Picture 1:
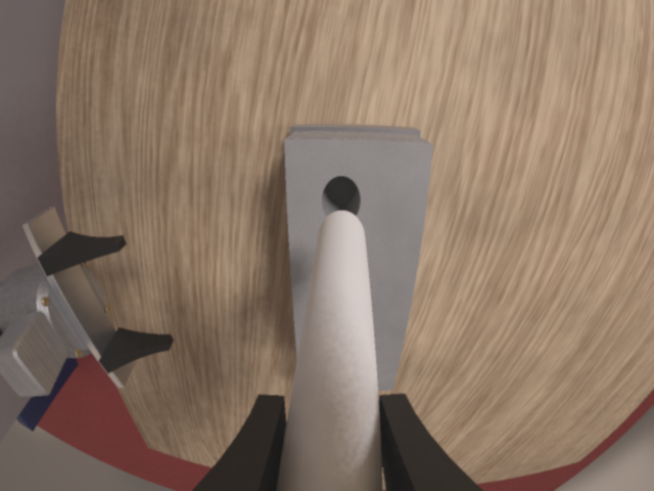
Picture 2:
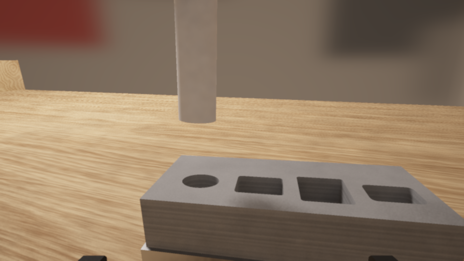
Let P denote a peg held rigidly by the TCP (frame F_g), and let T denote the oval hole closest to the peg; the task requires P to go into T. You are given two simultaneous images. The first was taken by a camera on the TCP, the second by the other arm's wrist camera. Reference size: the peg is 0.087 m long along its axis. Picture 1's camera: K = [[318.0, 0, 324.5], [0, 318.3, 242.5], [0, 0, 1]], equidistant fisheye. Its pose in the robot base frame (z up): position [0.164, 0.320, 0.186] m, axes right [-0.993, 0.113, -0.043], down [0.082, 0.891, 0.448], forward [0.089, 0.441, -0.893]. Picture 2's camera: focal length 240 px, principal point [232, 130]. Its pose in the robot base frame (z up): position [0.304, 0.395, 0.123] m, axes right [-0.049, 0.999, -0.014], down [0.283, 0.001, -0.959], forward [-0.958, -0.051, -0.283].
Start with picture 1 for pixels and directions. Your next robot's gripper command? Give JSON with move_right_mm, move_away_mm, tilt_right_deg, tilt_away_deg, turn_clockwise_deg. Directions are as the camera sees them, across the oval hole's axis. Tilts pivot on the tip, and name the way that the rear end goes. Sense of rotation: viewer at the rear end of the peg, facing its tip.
{"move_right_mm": 0.1, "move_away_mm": -0.2, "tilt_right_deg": 1, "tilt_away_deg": -3, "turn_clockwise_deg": 0}
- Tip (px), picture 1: [341, 240]
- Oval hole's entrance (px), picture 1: [341, 201]
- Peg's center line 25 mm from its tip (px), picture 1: [339, 285]
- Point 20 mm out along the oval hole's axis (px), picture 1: [341, 217]
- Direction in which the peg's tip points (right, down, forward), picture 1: [0.06, -0.49, 0.87]
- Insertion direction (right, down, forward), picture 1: [0.04, -0.45, 0.89]
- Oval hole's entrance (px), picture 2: [200, 180]
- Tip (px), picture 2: [197, 119]
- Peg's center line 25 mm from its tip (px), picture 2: [196, 76]
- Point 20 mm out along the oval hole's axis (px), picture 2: [198, 151]
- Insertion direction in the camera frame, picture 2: [0.01, 0.96, 0.28]
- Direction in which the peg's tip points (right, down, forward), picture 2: [-0.03, 0.95, 0.31]
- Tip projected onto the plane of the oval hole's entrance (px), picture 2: [200, 180]
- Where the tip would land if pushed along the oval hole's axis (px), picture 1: [340, 201]
